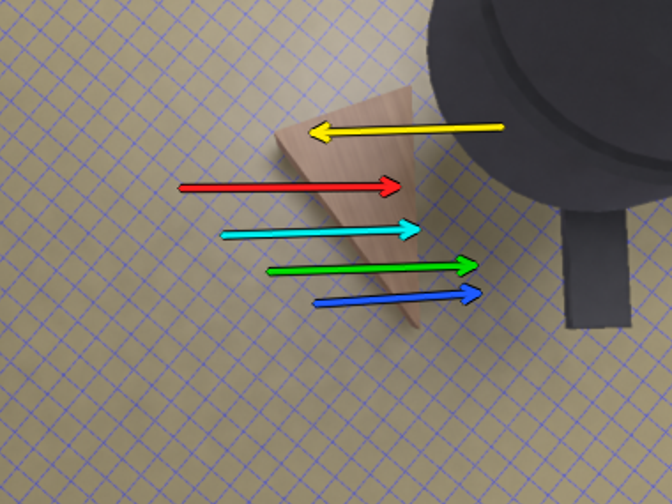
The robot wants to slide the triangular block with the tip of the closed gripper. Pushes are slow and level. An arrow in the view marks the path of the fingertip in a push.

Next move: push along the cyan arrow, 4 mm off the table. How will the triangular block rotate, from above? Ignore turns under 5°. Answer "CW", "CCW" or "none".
CCW
